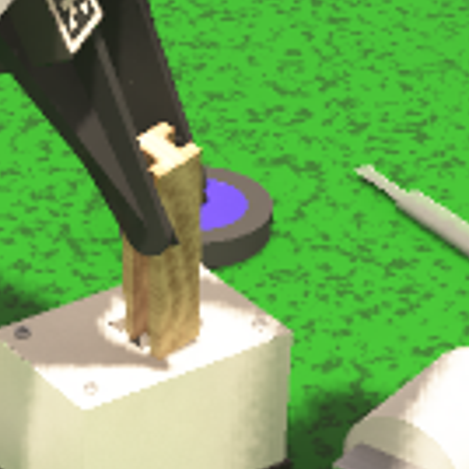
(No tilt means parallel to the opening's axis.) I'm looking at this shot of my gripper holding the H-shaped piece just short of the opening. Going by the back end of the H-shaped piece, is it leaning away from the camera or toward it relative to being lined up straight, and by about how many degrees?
Toward the camera, 13°
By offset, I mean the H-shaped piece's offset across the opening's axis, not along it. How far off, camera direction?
7 mm too close to the camera.
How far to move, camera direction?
7 mm away from the camera.
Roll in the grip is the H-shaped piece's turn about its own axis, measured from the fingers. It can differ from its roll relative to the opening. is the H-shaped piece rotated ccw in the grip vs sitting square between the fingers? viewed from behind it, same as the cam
no
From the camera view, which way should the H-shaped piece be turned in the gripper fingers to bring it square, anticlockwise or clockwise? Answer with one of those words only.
anticlockwise
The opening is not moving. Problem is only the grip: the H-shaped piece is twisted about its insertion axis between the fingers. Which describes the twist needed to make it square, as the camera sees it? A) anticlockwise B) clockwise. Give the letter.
A
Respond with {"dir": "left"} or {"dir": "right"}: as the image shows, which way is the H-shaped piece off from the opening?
{"dir": "right"}
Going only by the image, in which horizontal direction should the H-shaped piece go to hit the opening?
Leftward
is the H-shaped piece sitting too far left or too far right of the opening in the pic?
too far right
